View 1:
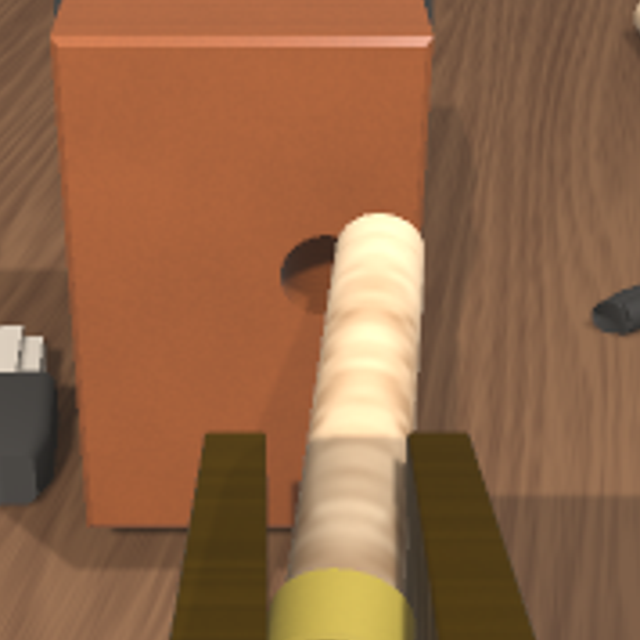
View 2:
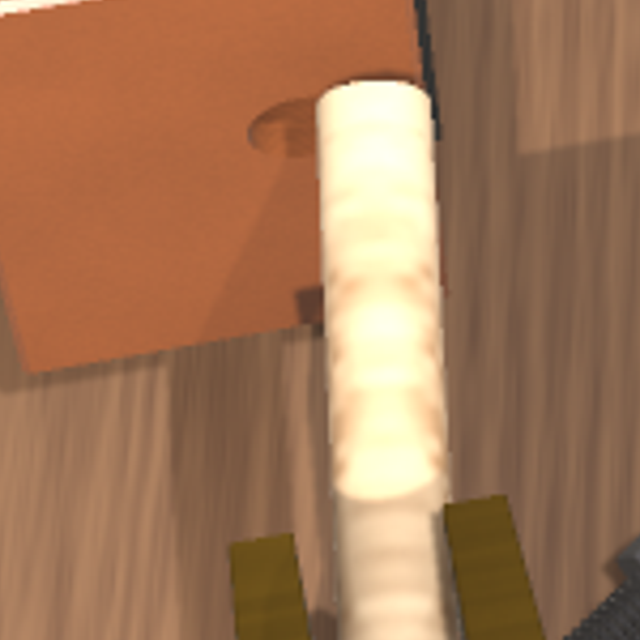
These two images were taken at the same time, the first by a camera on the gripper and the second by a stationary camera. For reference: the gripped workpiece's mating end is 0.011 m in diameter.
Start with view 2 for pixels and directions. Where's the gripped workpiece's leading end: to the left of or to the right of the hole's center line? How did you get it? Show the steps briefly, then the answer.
Tip at [373, 105], hole at [305, 127]
Gap along the axis ≈ 1.3 mm
Pushed straight in, it lands at [371, 93]
Its miss has a component of 70.3 px to the right
Scale that way ≈ 10.47 px/mm
Offset = 70.3 / 10.47 = 6.7 mm
=> Right
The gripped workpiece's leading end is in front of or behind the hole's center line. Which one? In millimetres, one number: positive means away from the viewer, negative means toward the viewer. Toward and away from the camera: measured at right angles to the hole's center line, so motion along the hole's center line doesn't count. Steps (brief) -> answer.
View 2: tip at [373, 105], hole at [305, 127]
View 1: tip at [380, 252], hole at [325, 276]
Let g be the gap along the axis, d the offset away from view 2's camera, and s the offset to the right in view 2
s ≈ 6.7 mm
In view 2 it looks -0.9 mm out along the axis: 0.87 g + 0.5 d = -0.9
In view 1 it looks -2.4 mm out along the axis: 0.49 g + 0.87 d + 0.07 s = -2.4
Solving: g = 1.3 mm, d = -4.0 mm
=> -4.0
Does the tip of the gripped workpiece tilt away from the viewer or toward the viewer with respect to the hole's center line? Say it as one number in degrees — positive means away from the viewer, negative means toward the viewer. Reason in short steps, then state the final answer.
If it were straight, the gripped workpiece would be seen about 60° from end-on
It's seen about 65° from end-on
Its back end leans 65 - 60 = 5° away from the viewer, so its tip points toward the viewer
=> -5
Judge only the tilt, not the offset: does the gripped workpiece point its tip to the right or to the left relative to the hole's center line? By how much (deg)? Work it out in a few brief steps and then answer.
Tip at [373, 105]
50 mm back along its center line: [396, 604]
If it were straight, that would be at [462, 578]
The difference has a component of 69.1 px to the left
At about 11.06 px/mm, that's 69.1 / 11.06 = 6.2 mm
Its back end leans asin(6.2 / 50) = 7° that way, so its tip points to the right
=> Right, 7°
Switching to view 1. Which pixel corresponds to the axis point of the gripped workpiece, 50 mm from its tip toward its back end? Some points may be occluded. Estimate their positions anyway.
[350, 534]
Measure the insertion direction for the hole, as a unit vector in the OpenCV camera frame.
[0.00, -0.52, 0.85]
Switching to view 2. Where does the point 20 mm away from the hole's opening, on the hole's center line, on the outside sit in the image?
[338, 309]
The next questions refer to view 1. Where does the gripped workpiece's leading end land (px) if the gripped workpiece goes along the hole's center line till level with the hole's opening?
[379, 246]
